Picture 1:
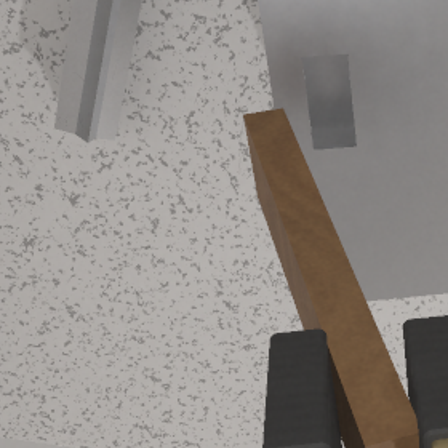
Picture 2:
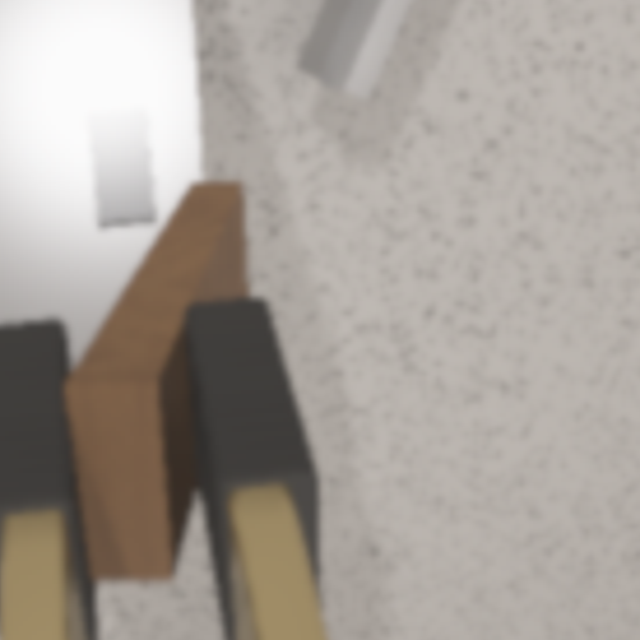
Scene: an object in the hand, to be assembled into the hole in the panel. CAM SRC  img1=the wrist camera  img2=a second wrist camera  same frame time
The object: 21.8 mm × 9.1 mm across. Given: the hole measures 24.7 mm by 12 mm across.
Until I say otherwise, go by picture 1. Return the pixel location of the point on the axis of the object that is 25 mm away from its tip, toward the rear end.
(293, 214)
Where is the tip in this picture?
(269, 153)
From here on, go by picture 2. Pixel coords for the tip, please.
(220, 244)
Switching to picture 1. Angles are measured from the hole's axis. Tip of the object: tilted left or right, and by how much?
Left by 13°
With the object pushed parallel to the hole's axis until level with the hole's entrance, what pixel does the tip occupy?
(274, 108)
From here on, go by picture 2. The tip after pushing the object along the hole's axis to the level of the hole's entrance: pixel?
(199, 160)
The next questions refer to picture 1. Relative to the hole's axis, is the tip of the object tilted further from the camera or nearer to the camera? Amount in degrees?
12° nearer
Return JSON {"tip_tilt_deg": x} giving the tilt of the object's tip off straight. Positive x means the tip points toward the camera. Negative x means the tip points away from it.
{"tip_tilt_deg": 12}
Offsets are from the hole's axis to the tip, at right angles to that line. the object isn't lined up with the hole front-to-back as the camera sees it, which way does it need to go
forward, toward the camera
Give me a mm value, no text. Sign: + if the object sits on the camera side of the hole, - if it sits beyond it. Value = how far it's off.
-2.2
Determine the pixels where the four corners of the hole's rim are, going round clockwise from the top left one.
(301, 57), (347, 54), (356, 146), (313, 150)
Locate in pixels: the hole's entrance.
(330, 103)
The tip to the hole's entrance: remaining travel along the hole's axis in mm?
36.4 mm
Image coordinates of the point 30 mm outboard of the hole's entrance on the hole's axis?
(333, 139)
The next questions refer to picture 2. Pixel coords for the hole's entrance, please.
(122, 169)
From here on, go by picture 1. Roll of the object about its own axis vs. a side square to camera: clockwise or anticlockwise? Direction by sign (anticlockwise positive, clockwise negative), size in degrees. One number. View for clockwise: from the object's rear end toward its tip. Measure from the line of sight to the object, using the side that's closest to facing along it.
-11
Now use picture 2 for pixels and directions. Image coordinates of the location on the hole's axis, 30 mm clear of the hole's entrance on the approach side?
(130, 237)
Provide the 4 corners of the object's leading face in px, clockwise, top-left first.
(189, 181), (243, 179), (250, 305), (197, 306)
